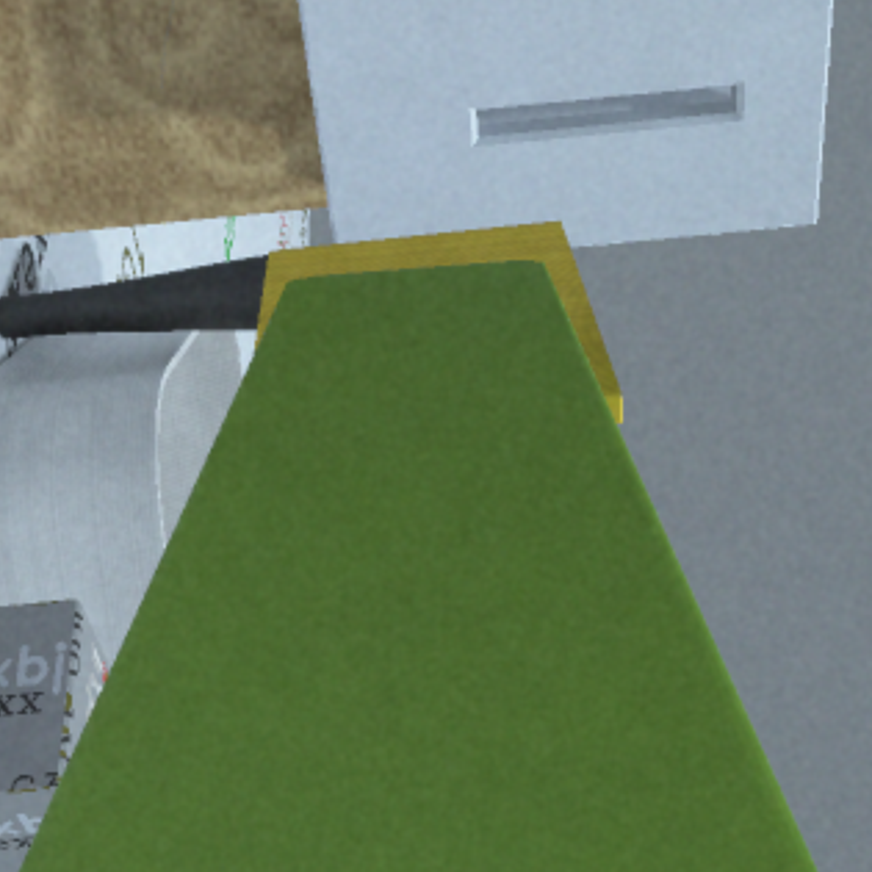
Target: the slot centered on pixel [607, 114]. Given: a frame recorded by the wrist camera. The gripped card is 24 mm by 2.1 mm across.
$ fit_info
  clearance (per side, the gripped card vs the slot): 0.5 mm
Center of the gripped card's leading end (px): (416, 246)
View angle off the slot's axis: 31°
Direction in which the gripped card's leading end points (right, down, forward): [-0.06, -0.35, 0.93]
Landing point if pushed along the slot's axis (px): (406, 110)
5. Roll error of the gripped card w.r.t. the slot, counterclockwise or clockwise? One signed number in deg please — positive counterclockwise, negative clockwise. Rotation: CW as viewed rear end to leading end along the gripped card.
0
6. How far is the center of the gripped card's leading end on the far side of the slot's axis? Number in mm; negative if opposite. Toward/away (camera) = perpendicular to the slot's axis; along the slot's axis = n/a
-4
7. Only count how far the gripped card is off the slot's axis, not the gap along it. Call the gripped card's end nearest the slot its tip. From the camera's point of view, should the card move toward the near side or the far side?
Toward the far side.
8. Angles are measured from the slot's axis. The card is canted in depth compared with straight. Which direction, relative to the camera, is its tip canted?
Away from the camera
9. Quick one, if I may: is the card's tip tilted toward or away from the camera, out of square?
Away
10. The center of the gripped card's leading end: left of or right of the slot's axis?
Left
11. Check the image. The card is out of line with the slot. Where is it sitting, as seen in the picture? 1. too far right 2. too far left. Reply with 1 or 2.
2
